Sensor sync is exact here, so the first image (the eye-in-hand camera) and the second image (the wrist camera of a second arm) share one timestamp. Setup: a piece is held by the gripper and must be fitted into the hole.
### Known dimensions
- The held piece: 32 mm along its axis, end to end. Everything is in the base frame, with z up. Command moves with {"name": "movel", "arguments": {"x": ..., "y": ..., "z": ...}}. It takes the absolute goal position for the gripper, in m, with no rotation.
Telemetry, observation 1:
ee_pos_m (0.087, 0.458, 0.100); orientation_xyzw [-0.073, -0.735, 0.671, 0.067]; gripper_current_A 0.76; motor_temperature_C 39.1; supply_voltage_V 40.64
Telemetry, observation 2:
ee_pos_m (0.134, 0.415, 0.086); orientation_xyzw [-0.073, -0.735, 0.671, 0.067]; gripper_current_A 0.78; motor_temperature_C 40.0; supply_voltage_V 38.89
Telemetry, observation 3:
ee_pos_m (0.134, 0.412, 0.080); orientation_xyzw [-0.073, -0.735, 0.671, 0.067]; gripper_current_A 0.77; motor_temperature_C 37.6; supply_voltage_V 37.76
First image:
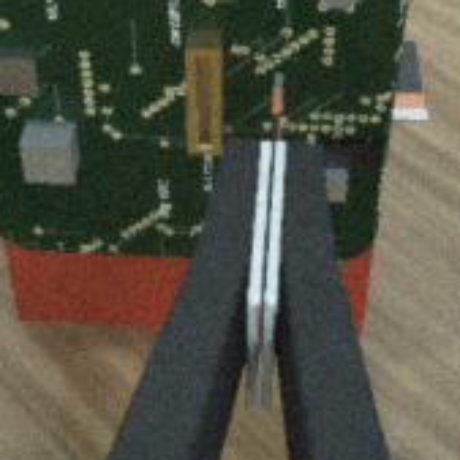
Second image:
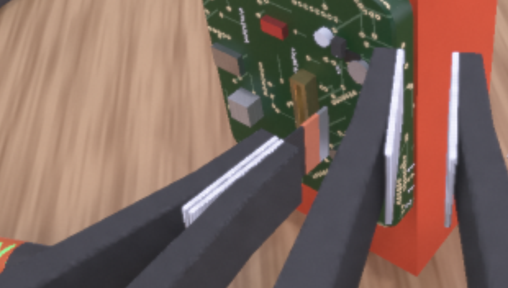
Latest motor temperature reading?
37.6 C

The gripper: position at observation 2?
(0.134, 0.415, 0.086)
